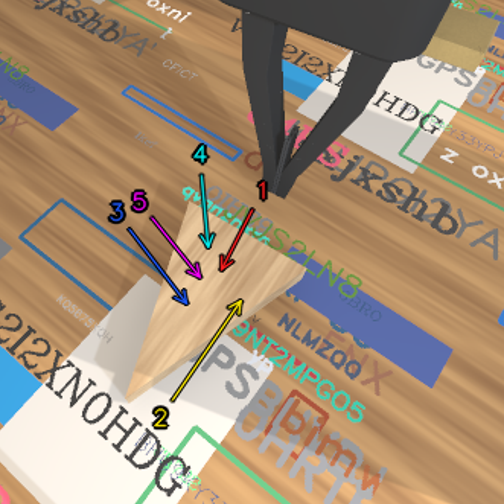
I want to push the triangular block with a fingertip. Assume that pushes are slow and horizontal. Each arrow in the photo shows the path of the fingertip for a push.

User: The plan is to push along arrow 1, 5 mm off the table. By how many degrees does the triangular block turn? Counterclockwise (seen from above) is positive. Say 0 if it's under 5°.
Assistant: 0
